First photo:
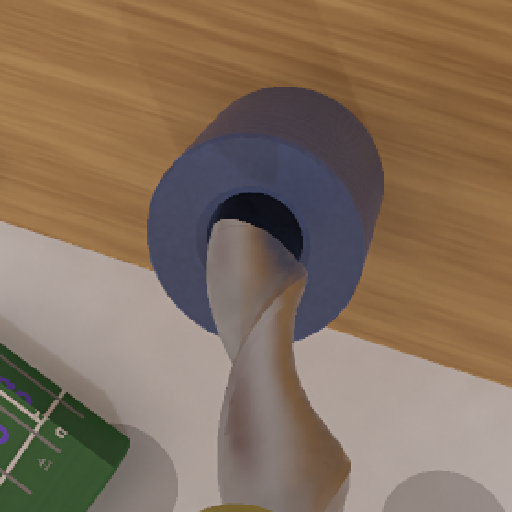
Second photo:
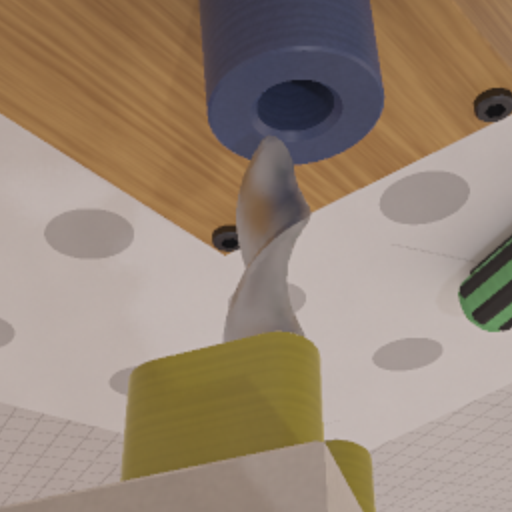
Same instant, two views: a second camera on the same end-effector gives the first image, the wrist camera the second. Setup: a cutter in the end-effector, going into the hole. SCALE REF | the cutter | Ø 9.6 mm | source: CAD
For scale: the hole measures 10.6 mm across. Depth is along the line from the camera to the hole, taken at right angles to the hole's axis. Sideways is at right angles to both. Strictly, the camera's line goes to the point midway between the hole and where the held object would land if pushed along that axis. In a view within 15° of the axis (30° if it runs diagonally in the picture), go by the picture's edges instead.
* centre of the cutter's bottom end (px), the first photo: [253, 247]
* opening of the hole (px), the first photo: [252, 242]
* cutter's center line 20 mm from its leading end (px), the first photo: [271, 381]
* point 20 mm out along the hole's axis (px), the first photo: [202, 330]
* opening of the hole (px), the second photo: [296, 111]
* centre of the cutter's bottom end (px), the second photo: [277, 165]
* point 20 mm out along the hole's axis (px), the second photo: [310, 237]
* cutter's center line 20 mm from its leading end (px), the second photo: [270, 263]
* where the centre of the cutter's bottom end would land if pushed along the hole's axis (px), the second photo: [272, 118]
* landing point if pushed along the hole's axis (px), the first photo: [269, 218]
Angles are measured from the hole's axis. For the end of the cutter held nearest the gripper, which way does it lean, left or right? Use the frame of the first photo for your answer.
right
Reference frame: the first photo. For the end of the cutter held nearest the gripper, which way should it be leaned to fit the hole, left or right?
left
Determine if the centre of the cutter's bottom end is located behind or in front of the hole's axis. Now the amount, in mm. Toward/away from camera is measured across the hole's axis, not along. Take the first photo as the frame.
3.3 mm in front
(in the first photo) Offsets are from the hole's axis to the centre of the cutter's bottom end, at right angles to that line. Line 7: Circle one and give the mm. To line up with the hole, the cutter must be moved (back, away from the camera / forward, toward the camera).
Back, away from the camera, 3.3 mm
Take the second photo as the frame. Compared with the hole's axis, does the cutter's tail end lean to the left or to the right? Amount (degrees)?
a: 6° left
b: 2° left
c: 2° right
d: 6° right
a
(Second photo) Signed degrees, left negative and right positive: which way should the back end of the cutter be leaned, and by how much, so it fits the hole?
+6°
